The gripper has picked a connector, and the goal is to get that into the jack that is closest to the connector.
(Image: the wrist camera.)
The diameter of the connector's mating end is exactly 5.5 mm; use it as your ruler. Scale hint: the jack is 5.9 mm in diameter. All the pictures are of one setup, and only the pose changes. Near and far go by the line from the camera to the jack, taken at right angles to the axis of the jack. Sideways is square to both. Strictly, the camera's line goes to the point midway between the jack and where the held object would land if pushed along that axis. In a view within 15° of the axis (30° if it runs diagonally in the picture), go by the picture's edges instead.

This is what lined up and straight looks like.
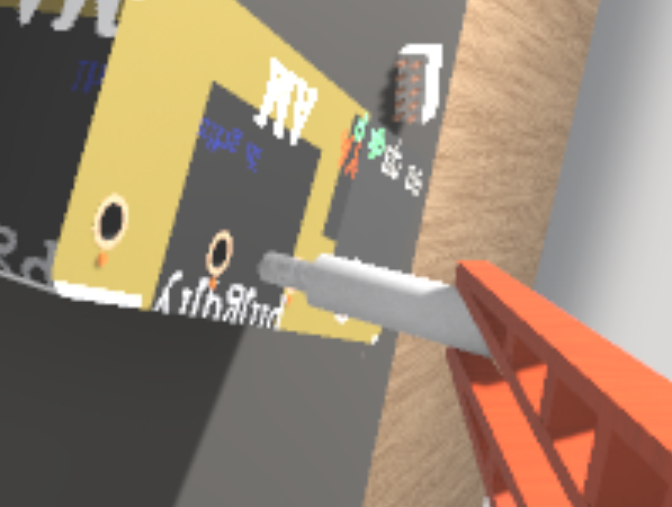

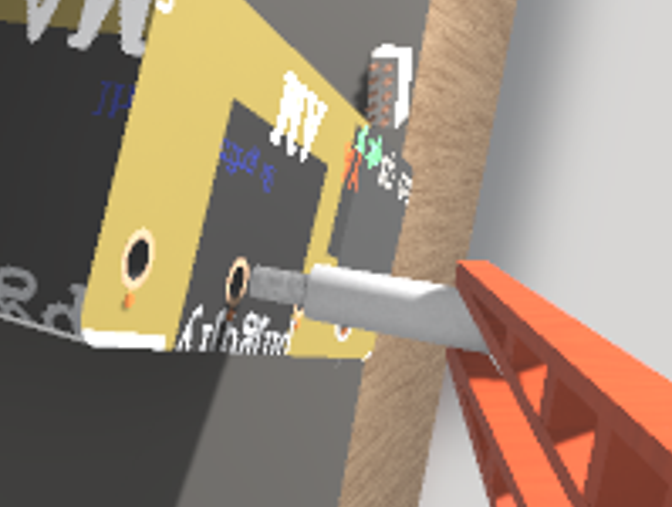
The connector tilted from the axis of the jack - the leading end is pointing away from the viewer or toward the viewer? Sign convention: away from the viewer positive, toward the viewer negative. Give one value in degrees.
-6.7

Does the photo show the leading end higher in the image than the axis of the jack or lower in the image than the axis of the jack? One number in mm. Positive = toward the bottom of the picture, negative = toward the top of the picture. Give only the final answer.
-1

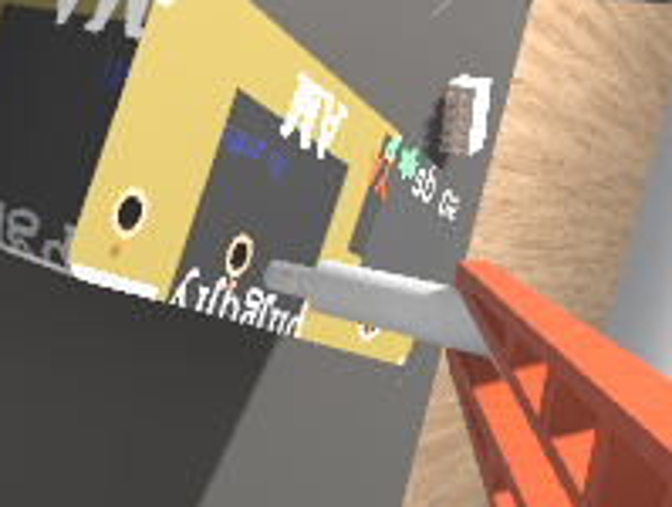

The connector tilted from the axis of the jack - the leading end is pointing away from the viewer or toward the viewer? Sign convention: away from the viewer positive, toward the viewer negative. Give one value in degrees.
1.1

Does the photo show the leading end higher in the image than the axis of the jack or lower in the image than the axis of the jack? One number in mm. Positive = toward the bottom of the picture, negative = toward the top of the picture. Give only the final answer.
1

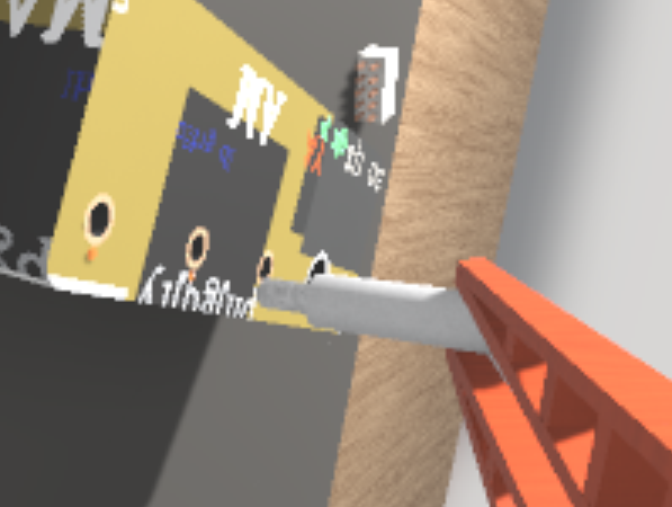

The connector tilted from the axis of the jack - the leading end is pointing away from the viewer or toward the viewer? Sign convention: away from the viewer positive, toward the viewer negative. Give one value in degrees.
3.8

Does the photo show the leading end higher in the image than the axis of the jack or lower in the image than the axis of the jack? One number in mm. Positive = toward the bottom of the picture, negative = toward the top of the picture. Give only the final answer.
5

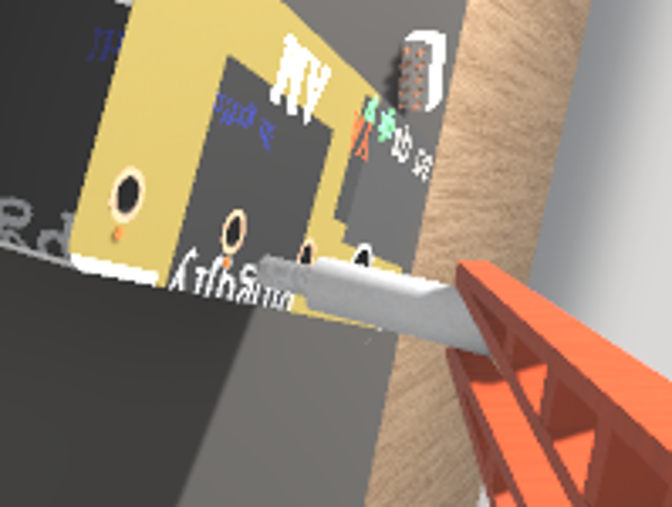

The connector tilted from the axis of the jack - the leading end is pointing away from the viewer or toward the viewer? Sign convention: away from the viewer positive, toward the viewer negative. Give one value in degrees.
-2.1

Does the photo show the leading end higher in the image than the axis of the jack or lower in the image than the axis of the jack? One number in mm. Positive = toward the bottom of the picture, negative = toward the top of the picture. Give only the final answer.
5

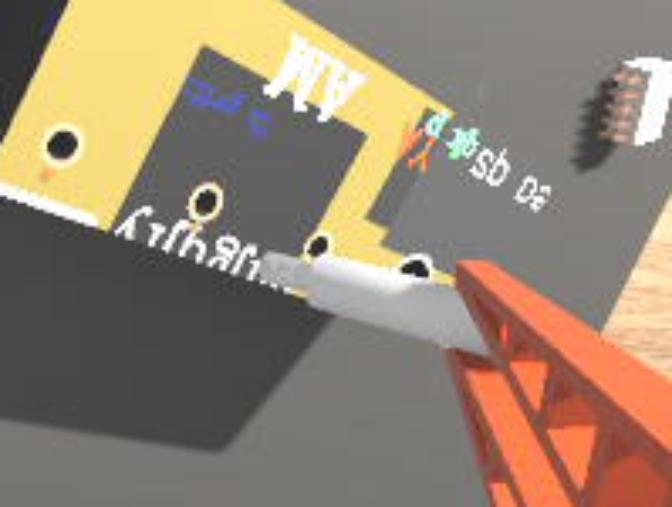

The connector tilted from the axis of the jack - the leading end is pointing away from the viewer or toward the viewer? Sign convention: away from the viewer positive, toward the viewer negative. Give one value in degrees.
-17.4

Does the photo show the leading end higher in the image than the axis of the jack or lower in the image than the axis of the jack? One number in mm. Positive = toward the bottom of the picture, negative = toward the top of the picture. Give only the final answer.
3

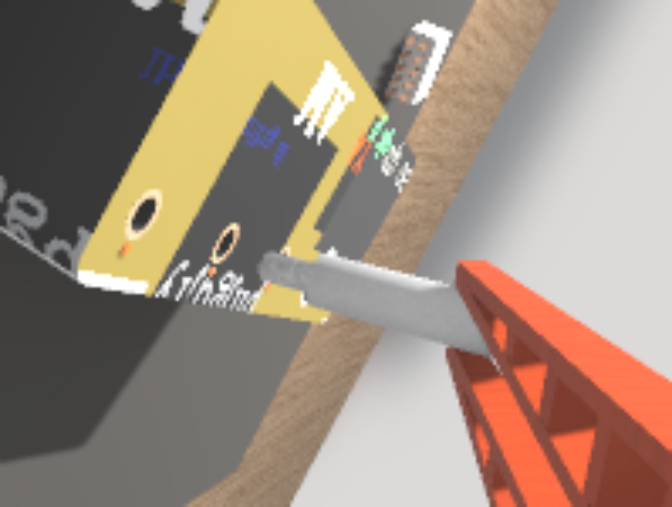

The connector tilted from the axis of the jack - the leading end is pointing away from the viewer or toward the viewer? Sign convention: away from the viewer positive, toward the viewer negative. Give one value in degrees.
8.9

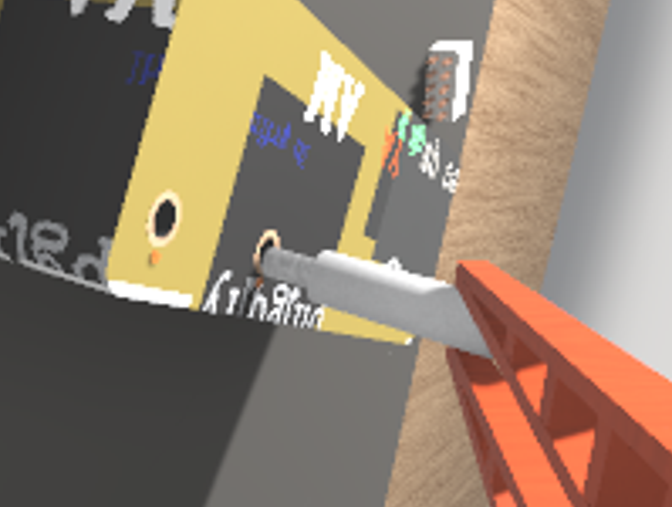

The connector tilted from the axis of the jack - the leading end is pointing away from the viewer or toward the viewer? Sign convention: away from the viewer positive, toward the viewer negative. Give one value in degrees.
0.8

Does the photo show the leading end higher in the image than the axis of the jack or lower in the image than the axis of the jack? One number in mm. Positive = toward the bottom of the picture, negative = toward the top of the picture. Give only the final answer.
1
